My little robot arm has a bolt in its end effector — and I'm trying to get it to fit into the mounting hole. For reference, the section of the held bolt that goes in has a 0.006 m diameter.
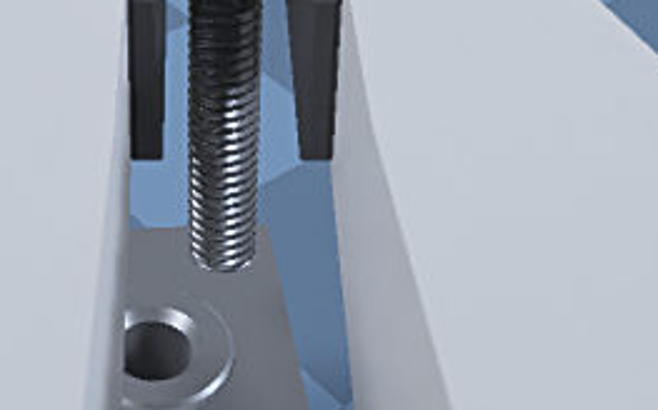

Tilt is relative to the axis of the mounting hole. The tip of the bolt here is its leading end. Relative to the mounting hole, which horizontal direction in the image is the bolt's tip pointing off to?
Right

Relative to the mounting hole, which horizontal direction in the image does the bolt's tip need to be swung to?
Left

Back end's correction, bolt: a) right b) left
a

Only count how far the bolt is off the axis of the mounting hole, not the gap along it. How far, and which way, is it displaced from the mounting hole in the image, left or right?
5.4 mm right

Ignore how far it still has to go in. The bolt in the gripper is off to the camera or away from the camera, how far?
Away from the camera, 3.0 mm.

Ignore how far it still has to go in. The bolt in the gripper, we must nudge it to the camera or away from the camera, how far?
To the camera, 3.0 mm.
